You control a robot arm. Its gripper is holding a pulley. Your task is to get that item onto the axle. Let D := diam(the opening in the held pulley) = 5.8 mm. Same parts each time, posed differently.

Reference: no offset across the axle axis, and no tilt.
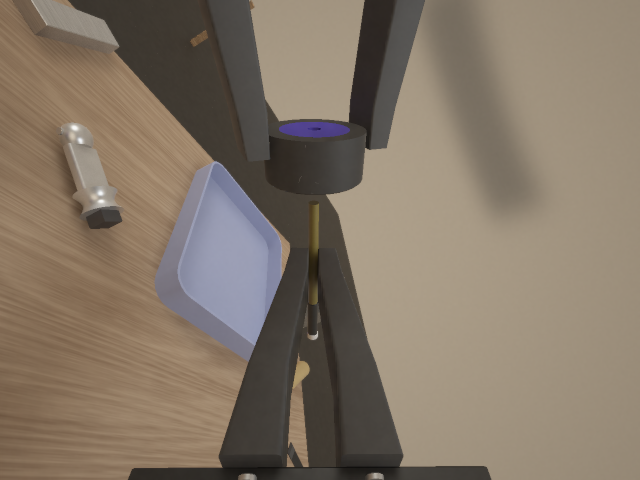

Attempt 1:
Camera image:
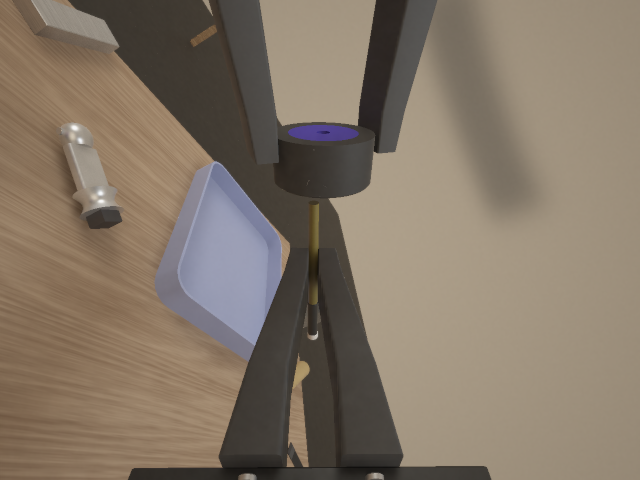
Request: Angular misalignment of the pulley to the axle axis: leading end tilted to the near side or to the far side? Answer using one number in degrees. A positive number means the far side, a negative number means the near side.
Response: 0.0
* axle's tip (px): (313, 202)
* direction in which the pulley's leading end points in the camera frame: [-0.02, 0.86, 0.51]

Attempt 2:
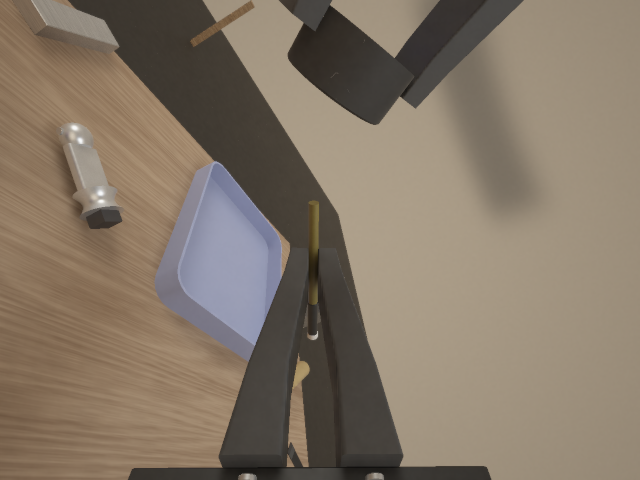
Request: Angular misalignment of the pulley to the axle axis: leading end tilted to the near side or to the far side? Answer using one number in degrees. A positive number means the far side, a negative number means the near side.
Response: 3.7
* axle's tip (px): (313, 202)
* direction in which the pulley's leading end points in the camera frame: [-0.56, 0.68, 0.48]

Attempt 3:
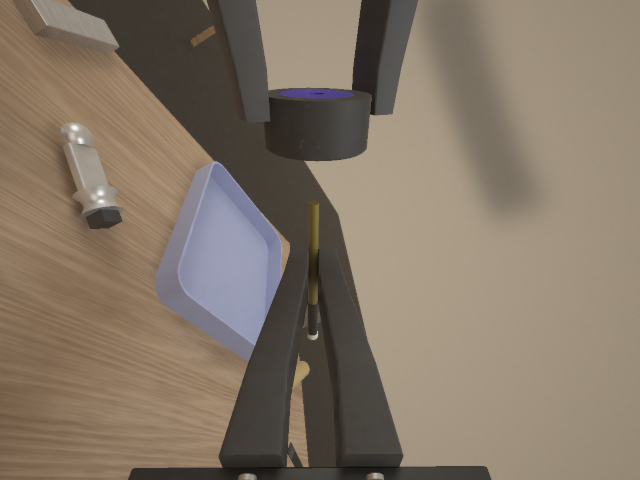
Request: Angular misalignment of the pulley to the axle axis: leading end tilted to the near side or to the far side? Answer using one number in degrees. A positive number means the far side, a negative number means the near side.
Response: 0.0
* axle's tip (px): (313, 202)
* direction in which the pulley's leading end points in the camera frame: [-0.02, 0.86, 0.51]

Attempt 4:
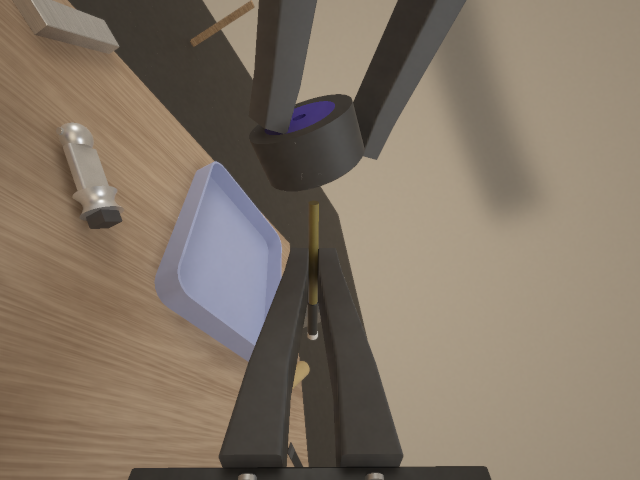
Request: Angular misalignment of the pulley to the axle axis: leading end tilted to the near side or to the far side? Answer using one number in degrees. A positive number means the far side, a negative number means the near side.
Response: 7.4
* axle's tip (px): (313, 202)
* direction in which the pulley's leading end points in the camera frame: [0.31, 0.74, 0.59]

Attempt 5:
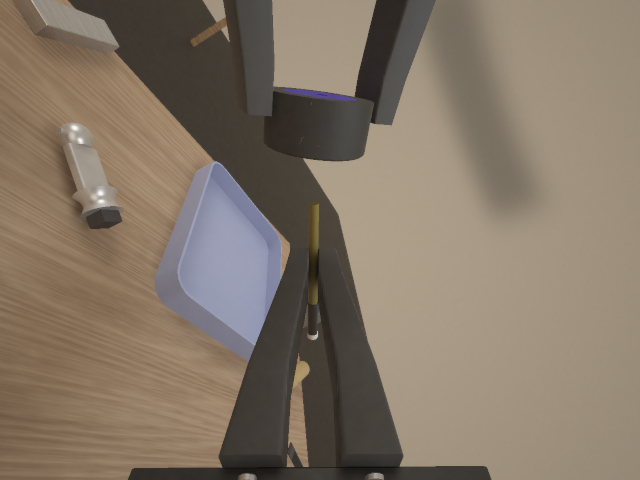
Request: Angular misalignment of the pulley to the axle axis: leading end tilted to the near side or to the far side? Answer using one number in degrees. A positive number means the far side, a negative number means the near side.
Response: -2.5
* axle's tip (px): (313, 202)
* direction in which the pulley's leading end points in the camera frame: [-0.13, 0.87, 0.47]

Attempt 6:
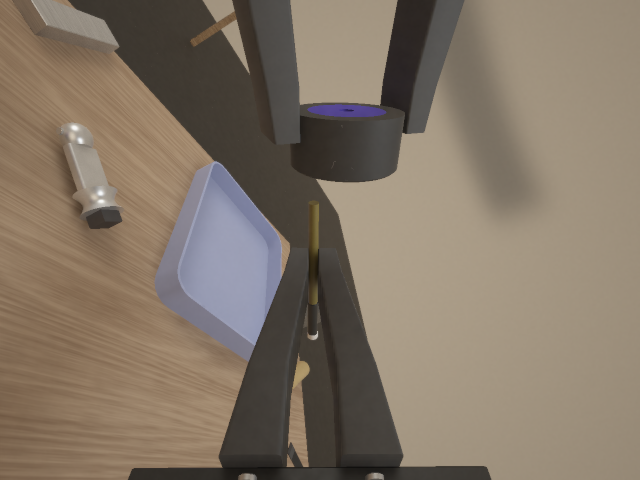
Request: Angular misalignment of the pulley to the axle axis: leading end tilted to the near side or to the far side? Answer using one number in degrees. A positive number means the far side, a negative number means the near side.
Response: -0.6
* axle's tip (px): (313, 202)
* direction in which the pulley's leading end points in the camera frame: [-0.02, 0.86, 0.50]

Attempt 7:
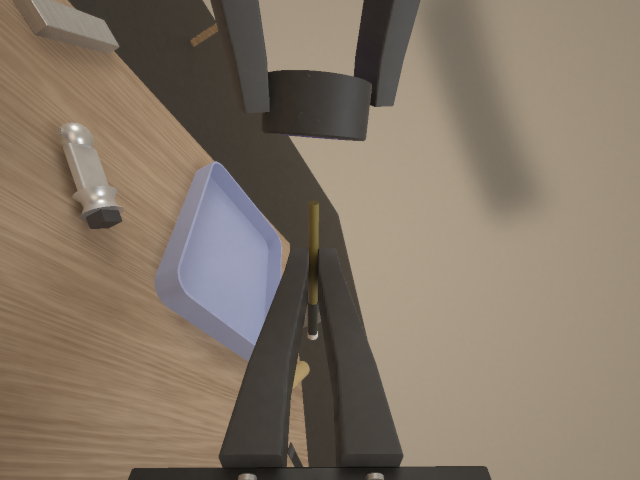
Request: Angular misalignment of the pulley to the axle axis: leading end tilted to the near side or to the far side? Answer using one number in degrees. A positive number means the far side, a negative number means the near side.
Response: -14.0
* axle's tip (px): (313, 202)
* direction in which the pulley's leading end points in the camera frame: [-0.08, 0.95, 0.29]
